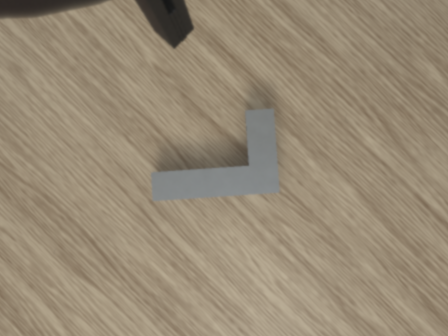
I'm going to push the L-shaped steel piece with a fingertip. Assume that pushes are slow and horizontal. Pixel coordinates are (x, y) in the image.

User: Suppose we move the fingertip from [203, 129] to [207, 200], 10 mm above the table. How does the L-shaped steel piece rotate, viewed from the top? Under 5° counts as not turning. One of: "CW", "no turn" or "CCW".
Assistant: CCW
